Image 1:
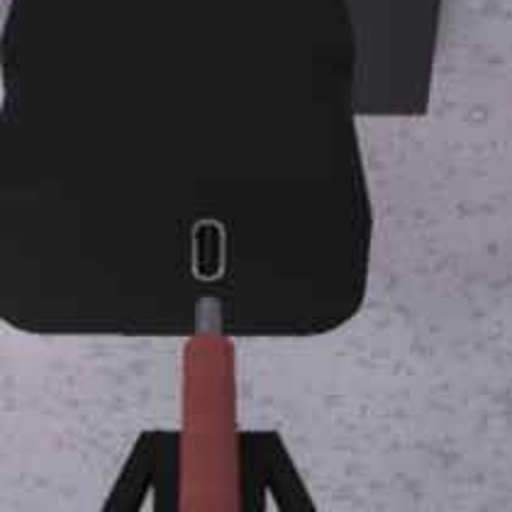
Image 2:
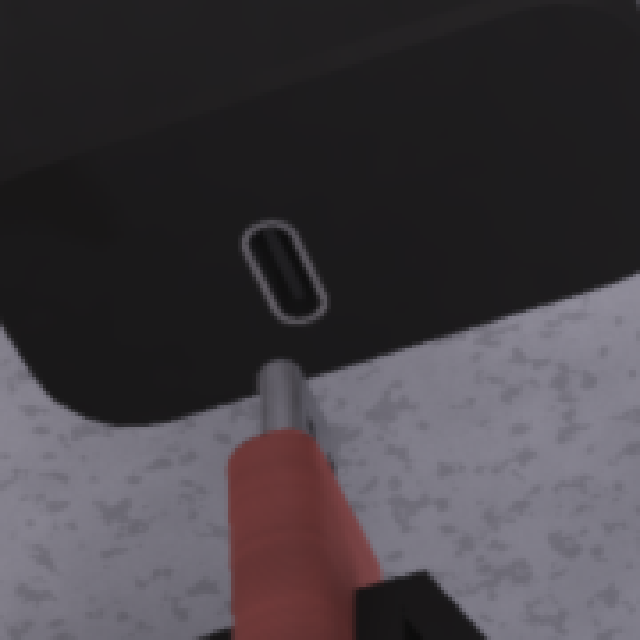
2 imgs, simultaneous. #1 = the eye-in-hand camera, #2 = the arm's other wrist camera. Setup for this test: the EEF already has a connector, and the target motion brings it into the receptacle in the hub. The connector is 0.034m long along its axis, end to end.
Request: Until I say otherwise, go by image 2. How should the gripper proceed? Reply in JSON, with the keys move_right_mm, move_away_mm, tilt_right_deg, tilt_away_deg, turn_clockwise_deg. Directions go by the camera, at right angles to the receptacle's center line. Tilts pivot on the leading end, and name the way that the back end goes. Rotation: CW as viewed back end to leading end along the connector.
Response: {"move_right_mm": 0.1, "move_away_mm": 0.1, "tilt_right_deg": 0, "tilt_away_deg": 0, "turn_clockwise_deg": 0}

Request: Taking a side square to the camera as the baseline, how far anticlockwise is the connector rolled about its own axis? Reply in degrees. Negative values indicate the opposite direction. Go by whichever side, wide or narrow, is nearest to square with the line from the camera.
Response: +15
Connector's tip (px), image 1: [208, 323]
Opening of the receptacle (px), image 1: [207, 250]
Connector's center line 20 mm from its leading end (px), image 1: [209, 506]
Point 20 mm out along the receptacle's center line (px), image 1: [208, 404]
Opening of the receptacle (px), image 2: [285, 273]
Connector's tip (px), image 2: [296, 404]
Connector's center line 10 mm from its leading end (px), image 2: [310, 563]
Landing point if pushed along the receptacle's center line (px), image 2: [283, 272]
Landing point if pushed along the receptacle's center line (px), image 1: [208, 250]

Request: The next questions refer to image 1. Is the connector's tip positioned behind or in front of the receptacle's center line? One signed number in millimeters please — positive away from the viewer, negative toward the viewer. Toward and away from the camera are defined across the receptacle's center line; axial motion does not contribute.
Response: 0
